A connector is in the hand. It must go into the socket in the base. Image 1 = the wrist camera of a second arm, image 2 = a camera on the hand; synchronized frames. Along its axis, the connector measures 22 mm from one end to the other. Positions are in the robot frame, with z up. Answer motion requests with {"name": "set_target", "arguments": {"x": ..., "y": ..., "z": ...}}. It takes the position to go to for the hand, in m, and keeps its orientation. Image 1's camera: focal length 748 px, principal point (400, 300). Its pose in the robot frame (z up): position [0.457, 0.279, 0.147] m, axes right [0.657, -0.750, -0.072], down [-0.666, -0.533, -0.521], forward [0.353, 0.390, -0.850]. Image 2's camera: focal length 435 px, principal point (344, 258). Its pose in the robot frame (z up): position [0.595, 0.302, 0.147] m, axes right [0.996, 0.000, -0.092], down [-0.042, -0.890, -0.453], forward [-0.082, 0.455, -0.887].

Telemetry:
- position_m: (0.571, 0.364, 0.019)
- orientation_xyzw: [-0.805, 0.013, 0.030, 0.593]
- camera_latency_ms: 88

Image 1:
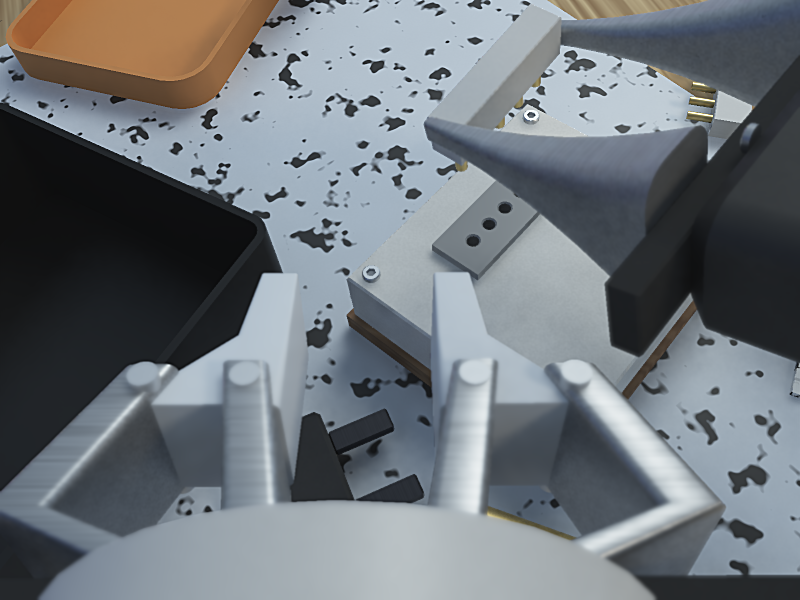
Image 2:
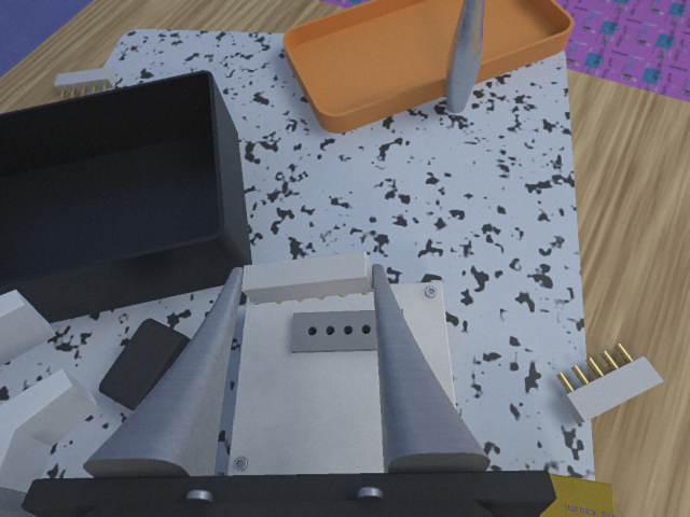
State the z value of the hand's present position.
0.019
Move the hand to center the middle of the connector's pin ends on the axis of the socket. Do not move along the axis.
{"name": "set_target", "arguments": {"x": 0.577, "y": 0.364, "z": 0.019}}
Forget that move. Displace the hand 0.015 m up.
{"name": "set_target", "arguments": {"x": 0.571, "y": 0.364, "z": 0.034}}
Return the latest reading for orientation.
[-0.805, 0.013, 0.030, 0.593]
